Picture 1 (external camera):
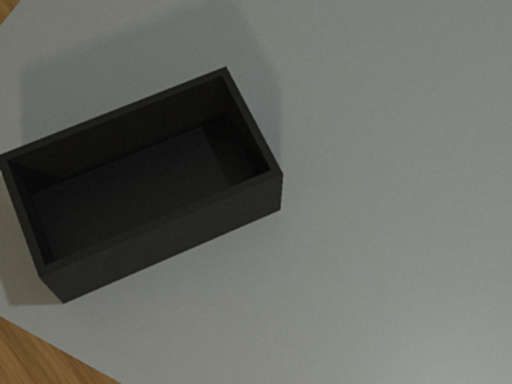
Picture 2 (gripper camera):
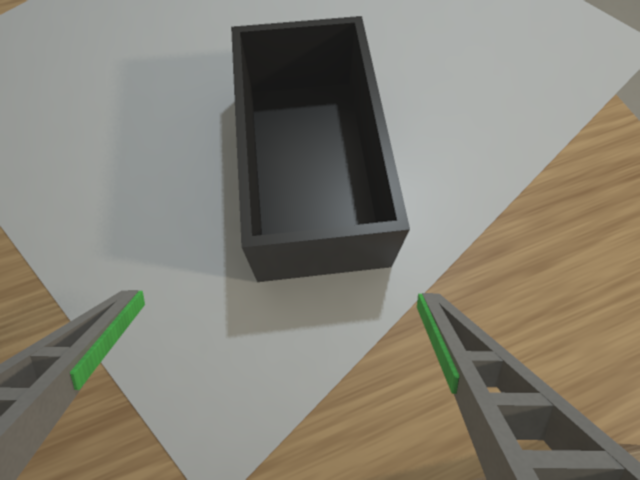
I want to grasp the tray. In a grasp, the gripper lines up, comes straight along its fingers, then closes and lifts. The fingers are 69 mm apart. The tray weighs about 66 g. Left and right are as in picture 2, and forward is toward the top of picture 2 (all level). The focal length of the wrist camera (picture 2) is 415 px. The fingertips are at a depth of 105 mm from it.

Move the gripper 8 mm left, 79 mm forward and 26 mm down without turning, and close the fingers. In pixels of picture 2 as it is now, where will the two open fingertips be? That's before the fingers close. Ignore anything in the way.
(183, 118) and (361, 119)

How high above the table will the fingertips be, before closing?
52 mm

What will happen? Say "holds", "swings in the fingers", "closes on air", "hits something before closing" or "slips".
closes on air
